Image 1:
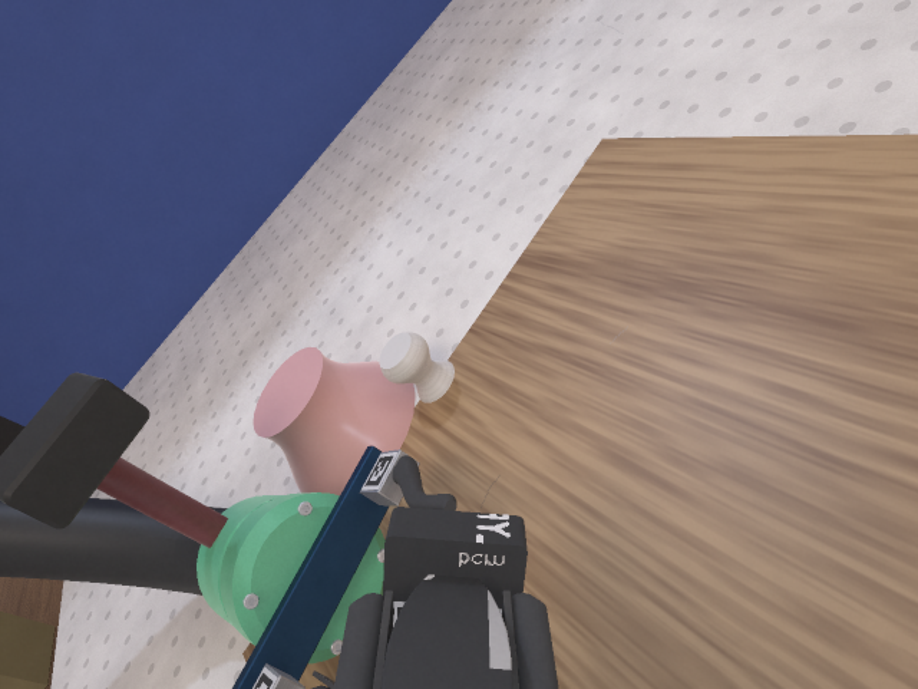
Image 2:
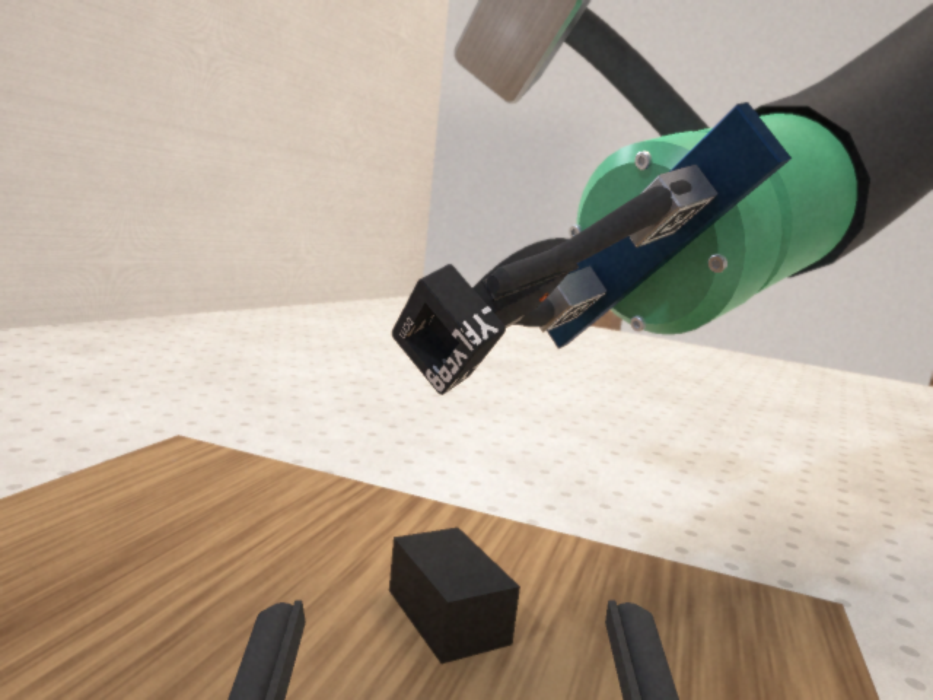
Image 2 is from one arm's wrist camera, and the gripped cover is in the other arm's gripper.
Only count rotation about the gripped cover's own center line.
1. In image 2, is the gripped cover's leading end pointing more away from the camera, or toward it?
toward
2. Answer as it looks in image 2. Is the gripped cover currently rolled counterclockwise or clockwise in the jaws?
counterclockwise
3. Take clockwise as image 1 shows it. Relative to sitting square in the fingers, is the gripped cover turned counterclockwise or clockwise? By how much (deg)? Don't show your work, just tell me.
4° clockwise
